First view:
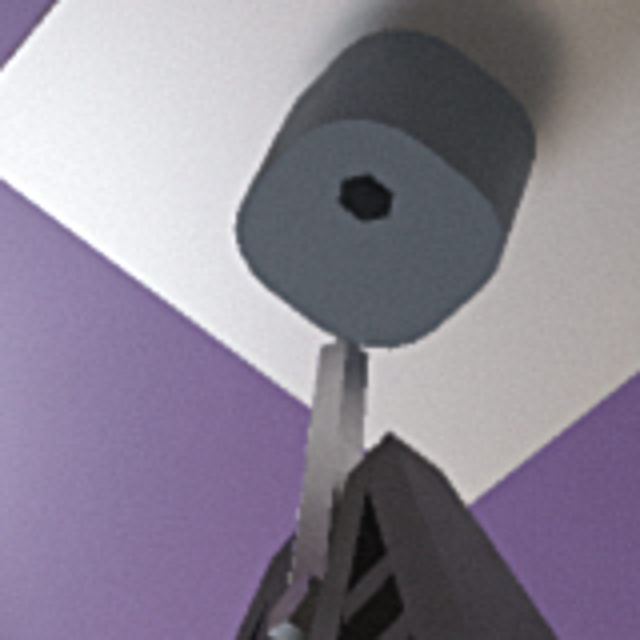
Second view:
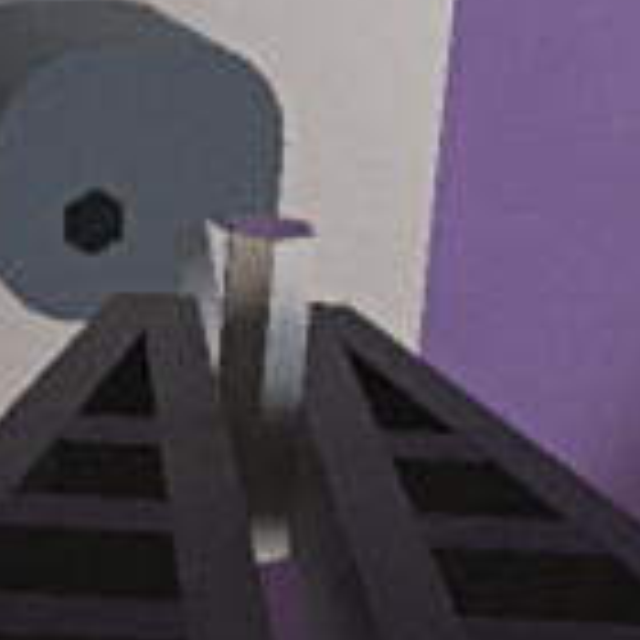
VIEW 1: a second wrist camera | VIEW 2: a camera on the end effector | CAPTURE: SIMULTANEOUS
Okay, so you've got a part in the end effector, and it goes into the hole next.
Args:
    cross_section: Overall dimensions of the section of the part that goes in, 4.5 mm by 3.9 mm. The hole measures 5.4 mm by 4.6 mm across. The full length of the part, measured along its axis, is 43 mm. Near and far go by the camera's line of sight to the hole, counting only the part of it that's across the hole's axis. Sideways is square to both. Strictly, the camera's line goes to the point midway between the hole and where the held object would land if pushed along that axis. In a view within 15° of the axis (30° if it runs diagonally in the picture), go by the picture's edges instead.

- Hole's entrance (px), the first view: (365, 198)
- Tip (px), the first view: (342, 361)
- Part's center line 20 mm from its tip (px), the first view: (331, 473)
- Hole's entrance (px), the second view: (93, 222)
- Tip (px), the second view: (203, 251)
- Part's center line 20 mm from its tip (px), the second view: (222, 357)
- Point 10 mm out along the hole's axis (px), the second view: (145, 265)
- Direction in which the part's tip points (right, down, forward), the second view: [0.00, -0.28, 0.96]
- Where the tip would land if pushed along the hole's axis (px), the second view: (99, 171)
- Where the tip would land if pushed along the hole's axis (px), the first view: (398, 226)

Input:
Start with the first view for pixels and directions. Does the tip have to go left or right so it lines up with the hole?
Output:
Left

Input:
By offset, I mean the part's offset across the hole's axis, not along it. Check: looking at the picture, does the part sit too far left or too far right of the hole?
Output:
Too far right

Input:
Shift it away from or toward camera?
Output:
Toward

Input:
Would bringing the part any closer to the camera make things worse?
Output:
No

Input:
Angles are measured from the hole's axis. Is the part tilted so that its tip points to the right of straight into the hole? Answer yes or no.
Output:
no

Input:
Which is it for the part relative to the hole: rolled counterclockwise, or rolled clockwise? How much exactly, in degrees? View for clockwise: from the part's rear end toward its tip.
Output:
0°

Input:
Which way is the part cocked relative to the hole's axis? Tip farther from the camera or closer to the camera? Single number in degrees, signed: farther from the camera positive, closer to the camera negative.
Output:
19

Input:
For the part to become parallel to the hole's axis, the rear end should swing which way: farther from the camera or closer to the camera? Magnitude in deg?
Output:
19° farther

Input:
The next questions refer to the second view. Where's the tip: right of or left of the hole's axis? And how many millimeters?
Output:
0 mm
